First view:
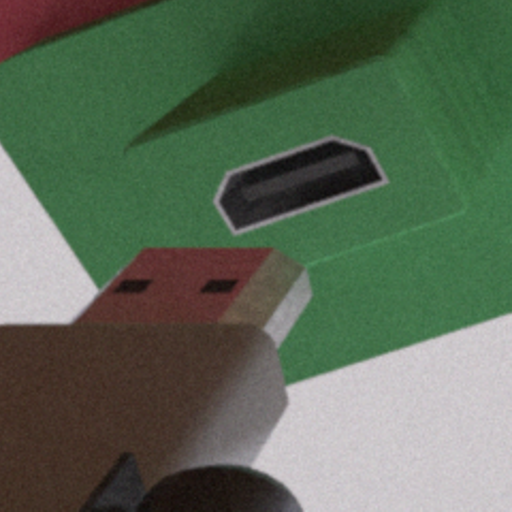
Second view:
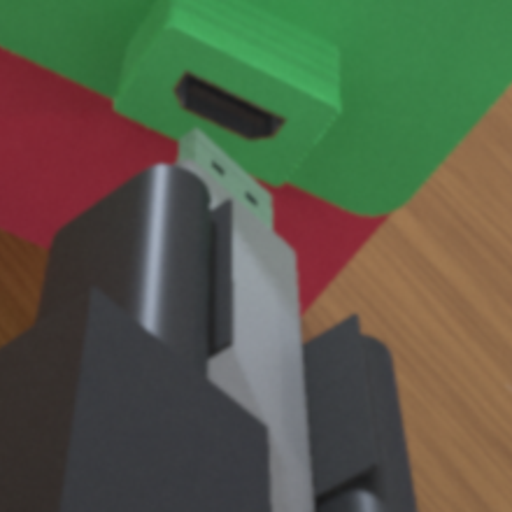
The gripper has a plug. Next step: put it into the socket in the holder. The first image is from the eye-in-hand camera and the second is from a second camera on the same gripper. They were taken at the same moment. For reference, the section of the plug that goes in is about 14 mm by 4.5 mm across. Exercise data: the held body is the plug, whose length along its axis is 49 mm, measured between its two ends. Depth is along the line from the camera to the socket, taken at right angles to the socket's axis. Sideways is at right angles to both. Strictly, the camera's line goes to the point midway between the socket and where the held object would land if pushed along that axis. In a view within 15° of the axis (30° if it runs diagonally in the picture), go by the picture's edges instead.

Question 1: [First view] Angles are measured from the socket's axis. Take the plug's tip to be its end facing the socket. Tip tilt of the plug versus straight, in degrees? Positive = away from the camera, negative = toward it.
-3°

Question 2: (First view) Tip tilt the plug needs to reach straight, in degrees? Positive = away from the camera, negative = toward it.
+3°

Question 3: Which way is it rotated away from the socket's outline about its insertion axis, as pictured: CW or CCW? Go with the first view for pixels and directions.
CW

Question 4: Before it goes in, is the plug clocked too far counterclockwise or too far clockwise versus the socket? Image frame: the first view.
clockwise
